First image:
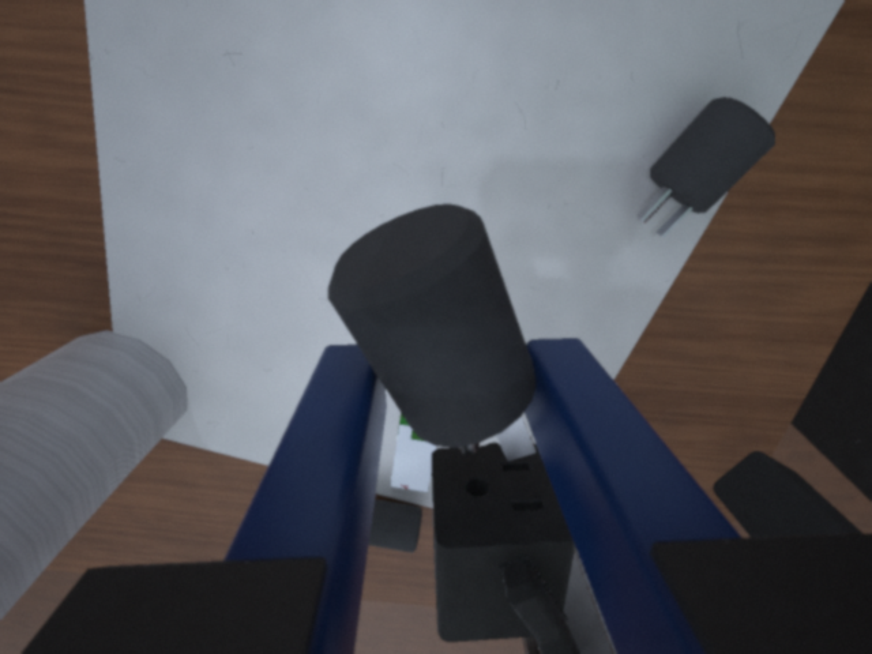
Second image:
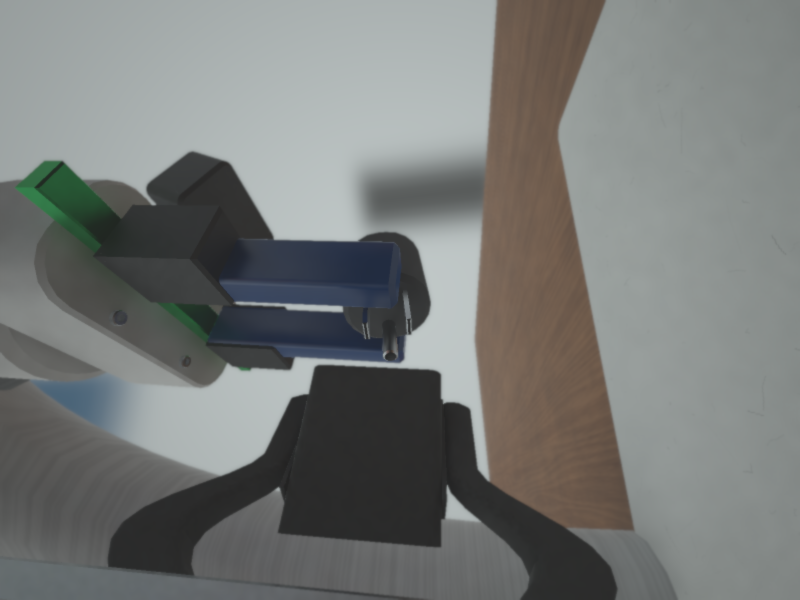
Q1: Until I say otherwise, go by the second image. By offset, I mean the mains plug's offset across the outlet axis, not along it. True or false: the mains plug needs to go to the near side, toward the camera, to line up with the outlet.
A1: True

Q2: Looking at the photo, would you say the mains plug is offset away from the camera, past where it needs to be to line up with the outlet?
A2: Yes

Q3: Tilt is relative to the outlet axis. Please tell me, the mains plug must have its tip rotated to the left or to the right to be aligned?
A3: To the left.

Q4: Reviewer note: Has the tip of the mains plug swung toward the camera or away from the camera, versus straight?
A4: The tip has swung 22.5° toward the camera.
